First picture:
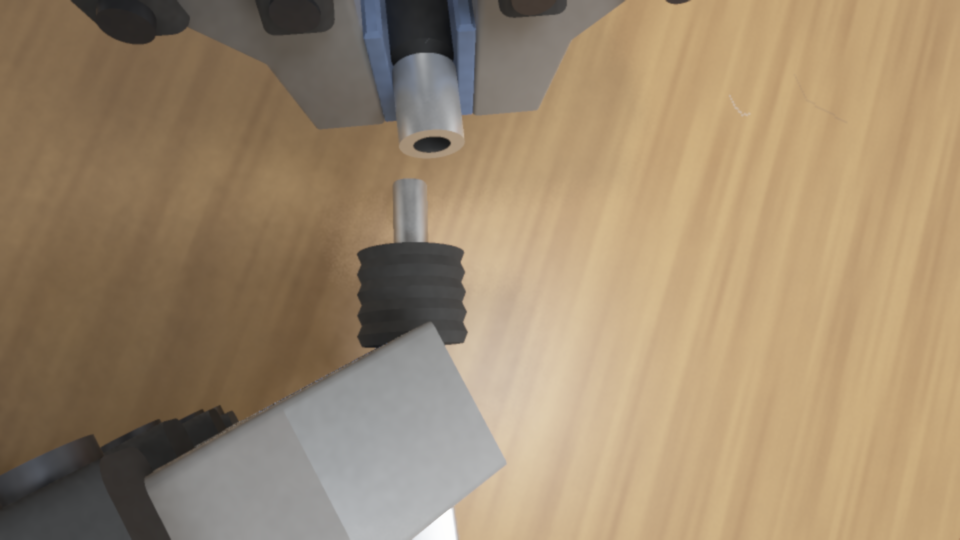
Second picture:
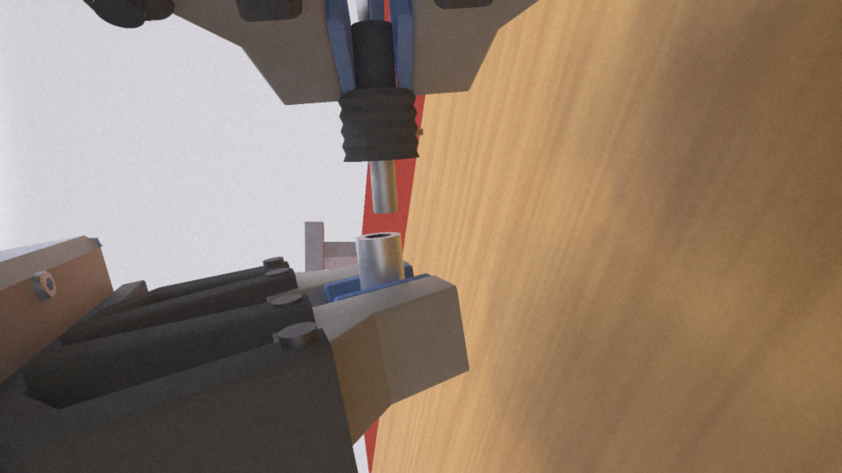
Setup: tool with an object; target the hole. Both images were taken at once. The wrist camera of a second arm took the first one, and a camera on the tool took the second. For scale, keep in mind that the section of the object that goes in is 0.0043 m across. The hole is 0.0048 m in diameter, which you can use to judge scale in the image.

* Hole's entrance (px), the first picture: (432, 144)
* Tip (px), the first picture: (409, 184)
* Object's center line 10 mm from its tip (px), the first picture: (411, 262)
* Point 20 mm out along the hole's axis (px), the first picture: (449, 301)
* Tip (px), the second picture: (385, 211)
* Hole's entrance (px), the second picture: (378, 235)
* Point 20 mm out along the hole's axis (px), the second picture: (366, 123)
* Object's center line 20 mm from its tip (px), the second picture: (376, 92)
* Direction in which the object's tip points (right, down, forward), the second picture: [0.06, 0.98, 0.21]
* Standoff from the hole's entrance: 0.45 cm
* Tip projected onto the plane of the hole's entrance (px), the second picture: (388, 237)
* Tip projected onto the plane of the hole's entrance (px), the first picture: (406, 150)
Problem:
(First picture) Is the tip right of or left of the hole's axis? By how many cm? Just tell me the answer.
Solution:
0.33 cm left
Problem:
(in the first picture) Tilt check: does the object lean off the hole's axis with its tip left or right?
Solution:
Right
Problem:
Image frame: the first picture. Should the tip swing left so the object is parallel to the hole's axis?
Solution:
Yes
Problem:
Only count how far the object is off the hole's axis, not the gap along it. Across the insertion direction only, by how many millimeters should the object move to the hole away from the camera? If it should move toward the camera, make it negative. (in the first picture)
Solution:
-1.0 mm
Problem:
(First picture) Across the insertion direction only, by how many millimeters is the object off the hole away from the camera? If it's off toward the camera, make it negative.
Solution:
+1.0 mm
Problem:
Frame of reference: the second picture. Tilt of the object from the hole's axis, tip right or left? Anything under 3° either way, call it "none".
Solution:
none
